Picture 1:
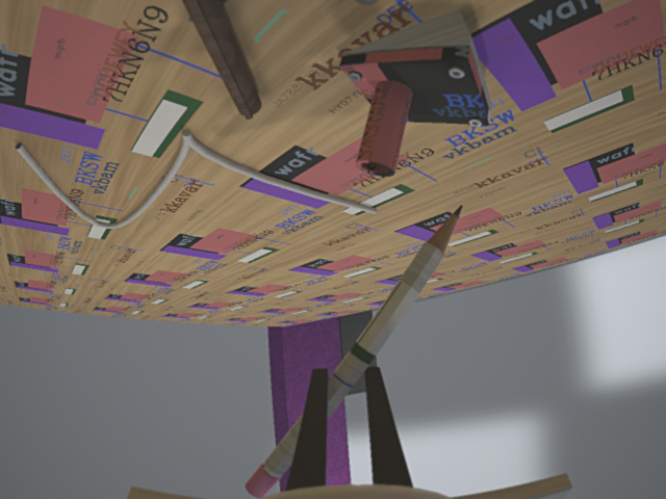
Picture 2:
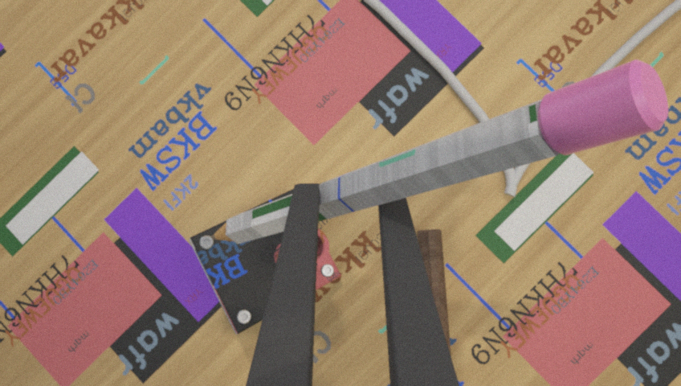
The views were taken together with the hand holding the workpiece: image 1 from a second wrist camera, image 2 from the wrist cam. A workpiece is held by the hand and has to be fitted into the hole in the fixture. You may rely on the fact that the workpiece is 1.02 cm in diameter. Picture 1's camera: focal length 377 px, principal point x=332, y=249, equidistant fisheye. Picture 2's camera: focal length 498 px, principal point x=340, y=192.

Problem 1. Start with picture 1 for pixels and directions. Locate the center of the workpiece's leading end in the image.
x=461, y=205

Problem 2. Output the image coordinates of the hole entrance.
x=374, y=169

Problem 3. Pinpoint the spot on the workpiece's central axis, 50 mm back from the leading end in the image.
x=393, y=309

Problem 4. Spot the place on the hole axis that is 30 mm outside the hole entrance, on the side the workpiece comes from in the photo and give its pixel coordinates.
x=356, y=241

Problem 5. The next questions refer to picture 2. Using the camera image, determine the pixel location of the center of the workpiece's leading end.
x=212, y=237

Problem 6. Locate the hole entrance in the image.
x=309, y=246

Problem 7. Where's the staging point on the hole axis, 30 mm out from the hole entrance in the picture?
x=329, y=234

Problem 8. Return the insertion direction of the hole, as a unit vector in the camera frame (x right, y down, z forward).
[-0.28, 0.23, 0.93]

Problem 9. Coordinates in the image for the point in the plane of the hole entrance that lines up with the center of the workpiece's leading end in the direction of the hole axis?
x=211, y=239

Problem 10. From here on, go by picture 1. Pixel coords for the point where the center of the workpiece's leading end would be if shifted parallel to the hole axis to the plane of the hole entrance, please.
x=464, y=194

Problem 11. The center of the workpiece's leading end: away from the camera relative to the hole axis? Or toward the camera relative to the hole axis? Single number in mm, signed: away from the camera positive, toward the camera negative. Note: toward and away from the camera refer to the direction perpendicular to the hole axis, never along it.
6.1

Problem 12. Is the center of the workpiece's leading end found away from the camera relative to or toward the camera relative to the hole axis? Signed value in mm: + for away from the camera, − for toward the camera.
6.1

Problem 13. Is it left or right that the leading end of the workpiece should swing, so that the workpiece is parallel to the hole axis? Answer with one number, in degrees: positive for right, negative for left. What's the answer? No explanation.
-20

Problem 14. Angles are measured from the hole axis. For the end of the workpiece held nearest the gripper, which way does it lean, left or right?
left

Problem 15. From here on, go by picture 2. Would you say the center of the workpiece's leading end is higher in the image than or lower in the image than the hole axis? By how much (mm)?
higher, 1.1 mm

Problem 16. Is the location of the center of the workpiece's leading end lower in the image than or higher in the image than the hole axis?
higher

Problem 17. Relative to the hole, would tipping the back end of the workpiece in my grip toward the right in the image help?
No

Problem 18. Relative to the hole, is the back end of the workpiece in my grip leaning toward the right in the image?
Yes
